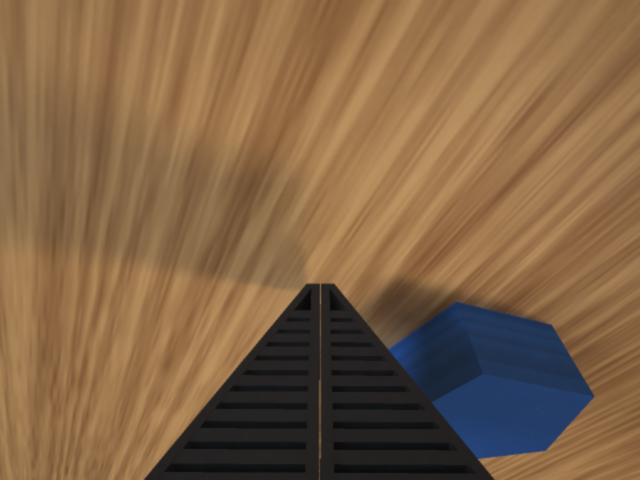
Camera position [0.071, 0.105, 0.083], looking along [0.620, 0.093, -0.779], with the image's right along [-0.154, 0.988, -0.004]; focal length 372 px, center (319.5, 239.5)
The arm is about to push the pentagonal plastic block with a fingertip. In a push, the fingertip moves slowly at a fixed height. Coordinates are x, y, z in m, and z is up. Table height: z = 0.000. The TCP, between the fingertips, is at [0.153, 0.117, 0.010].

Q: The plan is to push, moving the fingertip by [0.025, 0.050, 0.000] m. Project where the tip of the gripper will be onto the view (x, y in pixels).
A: [450, 366]

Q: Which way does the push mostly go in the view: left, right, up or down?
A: right

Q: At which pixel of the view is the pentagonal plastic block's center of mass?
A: [474, 388]

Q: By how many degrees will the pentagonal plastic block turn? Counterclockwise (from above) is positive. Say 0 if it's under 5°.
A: 0
